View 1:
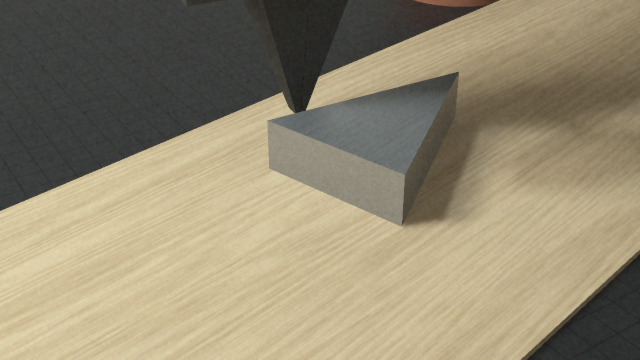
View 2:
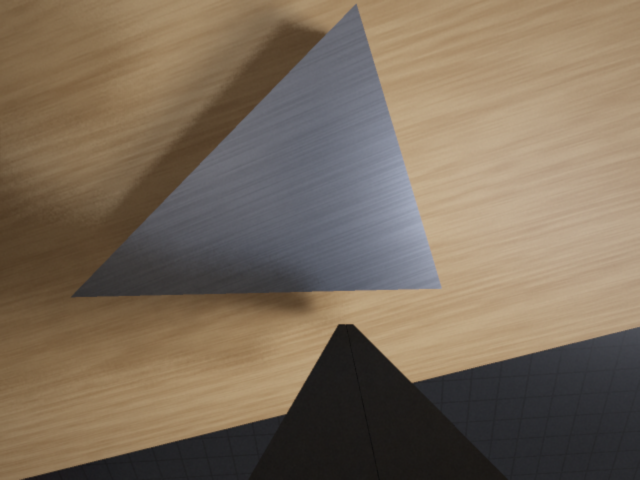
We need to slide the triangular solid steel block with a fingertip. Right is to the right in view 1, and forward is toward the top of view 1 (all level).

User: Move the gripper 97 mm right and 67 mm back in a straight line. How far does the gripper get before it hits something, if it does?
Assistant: About 18 mm
